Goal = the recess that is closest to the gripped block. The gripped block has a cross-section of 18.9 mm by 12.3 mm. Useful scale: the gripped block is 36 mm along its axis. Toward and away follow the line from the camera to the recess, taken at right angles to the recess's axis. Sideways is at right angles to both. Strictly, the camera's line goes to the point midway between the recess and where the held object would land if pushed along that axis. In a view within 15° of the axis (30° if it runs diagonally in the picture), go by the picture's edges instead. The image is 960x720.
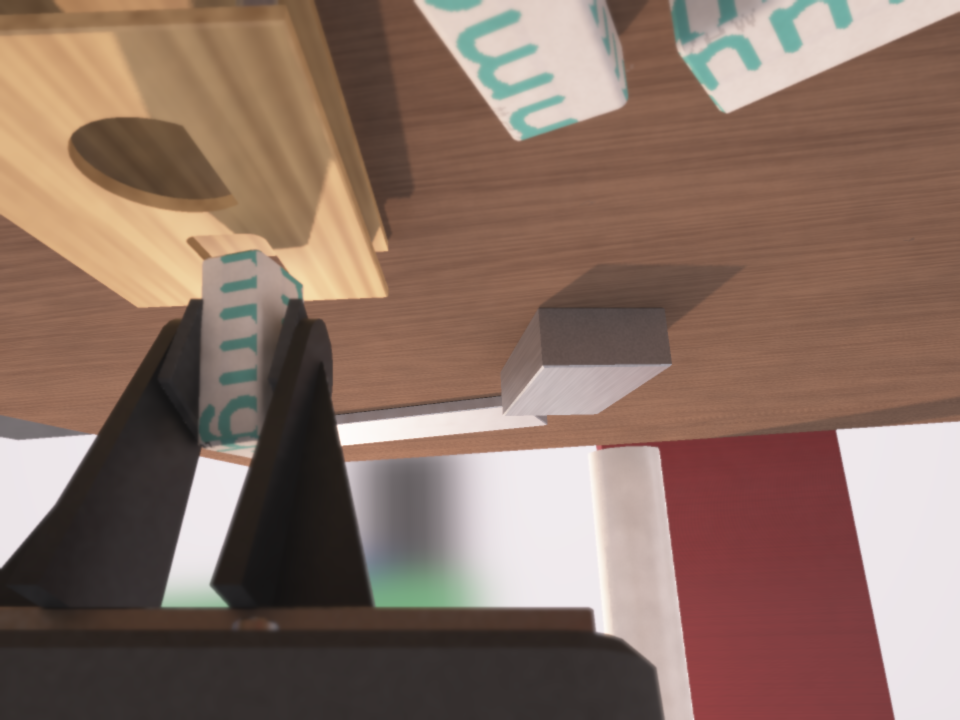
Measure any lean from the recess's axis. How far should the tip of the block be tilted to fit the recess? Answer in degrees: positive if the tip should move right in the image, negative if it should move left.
+3°

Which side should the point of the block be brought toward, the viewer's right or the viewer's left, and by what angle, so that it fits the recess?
The viewer's right, 3°

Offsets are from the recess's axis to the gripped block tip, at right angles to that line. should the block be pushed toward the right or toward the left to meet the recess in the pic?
toward the left

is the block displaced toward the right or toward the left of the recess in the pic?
toward the right

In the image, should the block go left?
Yes

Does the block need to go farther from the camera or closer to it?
Farther from the camera, by 5.9 mm.

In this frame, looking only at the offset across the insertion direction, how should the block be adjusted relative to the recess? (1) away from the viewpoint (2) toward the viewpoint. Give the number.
1

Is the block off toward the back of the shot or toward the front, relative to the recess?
Toward the front

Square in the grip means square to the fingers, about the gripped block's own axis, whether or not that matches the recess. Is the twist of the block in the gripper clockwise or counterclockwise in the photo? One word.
counterclockwise

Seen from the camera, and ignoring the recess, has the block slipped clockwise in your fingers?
No

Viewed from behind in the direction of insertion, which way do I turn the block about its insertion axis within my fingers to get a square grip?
Clockwise

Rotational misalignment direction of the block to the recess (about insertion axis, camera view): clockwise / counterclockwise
counterclockwise

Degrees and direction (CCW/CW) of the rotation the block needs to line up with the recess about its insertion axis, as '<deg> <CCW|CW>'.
11 CW

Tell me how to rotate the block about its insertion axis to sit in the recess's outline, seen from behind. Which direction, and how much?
Clockwise, 11 degrees
